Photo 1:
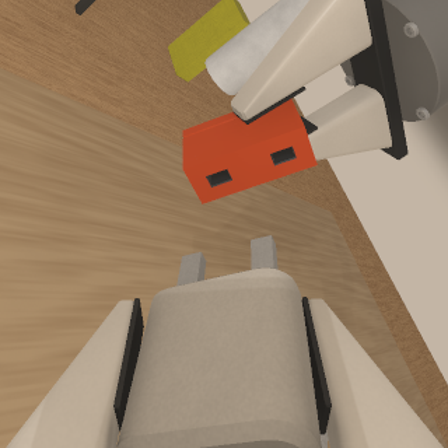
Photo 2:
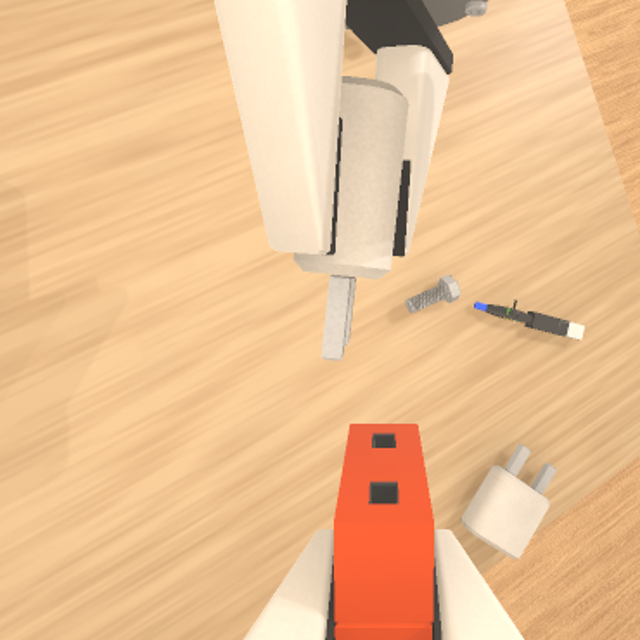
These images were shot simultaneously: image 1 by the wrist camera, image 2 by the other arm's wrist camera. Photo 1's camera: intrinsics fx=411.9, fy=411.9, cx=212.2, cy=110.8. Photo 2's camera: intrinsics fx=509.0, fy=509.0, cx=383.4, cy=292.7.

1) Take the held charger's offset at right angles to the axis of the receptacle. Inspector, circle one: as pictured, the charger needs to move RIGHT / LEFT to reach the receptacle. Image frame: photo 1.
Right
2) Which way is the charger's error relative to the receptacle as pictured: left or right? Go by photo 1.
Left
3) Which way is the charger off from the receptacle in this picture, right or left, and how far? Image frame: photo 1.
Left, 11.3 mm
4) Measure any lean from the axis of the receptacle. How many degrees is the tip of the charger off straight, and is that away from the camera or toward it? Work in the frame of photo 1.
4.8°, away from the camera
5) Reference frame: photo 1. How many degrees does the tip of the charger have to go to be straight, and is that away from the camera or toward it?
4.8°, toward the camera
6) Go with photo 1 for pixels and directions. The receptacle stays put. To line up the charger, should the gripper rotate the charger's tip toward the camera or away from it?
Rotate the tip 4.8° toward the camera.
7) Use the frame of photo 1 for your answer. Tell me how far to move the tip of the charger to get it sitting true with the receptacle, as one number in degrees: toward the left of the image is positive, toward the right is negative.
7.5°
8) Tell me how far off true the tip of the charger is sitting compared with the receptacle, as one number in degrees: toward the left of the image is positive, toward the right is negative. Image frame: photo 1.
-7.5°
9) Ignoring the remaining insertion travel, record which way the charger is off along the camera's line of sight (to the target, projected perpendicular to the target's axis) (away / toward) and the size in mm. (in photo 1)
Away, 13.2 mm
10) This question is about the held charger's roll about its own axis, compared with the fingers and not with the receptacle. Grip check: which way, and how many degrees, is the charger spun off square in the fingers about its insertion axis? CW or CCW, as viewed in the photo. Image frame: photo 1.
CCW 20.7°
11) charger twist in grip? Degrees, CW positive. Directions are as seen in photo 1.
-20.7°
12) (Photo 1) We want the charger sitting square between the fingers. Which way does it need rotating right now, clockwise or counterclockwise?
It needs rotating clockwise, by 20.7°.
